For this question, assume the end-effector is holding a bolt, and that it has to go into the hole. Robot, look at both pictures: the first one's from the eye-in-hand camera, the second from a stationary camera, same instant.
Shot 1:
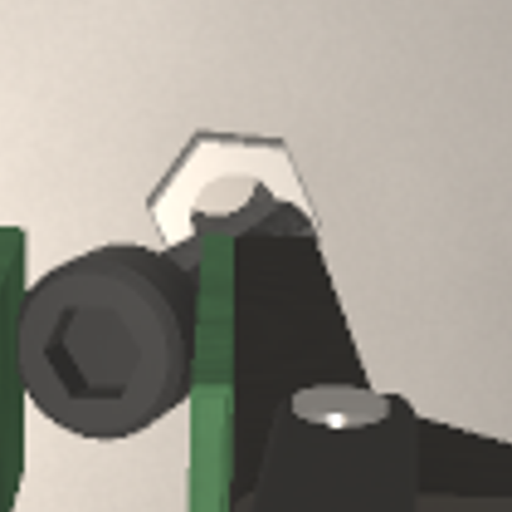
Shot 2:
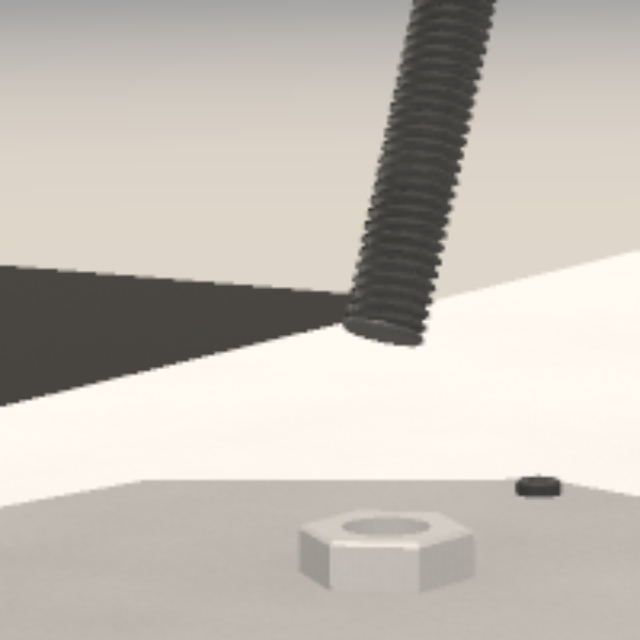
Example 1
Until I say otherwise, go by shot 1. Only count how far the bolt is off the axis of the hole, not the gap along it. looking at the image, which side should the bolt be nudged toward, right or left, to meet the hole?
left

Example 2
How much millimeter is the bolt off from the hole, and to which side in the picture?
2.1 mm to the right

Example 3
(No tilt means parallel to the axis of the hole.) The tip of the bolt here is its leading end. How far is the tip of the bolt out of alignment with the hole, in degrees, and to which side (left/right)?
23 degrees, right

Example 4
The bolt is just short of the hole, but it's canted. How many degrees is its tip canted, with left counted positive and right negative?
-23°

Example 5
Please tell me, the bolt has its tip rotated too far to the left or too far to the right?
Too far to the right.

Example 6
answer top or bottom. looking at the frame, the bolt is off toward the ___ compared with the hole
top
